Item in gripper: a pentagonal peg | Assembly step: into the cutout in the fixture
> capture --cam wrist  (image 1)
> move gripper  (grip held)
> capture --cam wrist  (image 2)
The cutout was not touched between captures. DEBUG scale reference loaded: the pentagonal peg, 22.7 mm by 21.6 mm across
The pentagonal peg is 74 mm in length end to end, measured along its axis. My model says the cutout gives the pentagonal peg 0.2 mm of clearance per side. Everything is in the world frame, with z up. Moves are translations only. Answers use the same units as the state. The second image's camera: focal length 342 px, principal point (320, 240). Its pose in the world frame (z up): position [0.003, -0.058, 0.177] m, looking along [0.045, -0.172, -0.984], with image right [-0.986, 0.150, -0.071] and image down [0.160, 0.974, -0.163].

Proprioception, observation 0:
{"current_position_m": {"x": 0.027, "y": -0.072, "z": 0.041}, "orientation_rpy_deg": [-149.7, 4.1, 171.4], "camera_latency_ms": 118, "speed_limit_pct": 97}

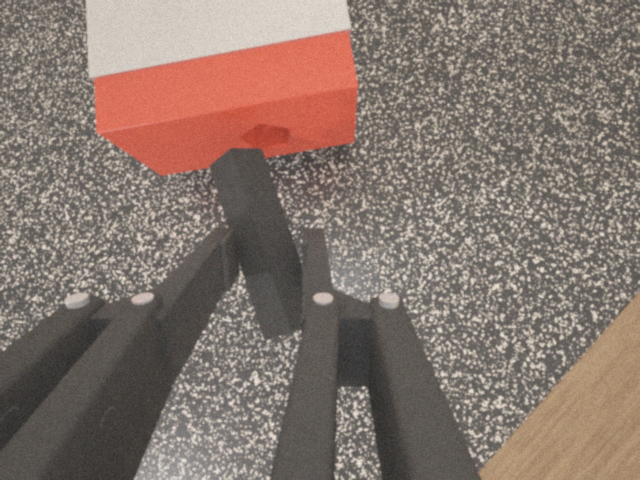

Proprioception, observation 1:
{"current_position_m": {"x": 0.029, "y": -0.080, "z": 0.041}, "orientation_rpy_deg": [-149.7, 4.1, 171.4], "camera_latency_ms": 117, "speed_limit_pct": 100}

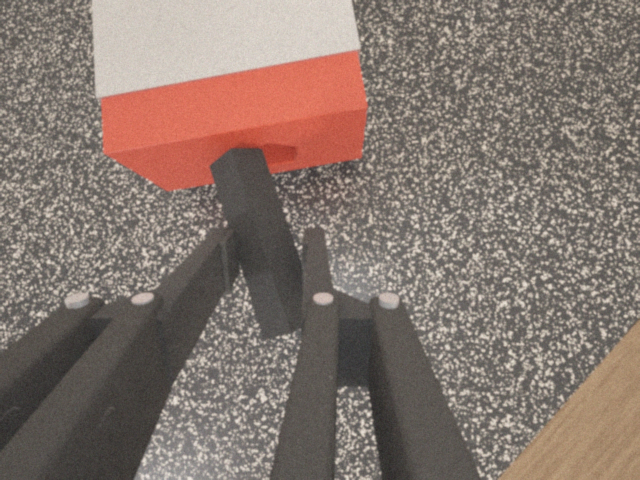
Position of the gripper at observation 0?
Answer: {"x": 0.027, "y": -0.072, "z": 0.041}
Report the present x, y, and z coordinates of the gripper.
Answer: {"x": 0.029, "y": -0.080, "z": 0.041}
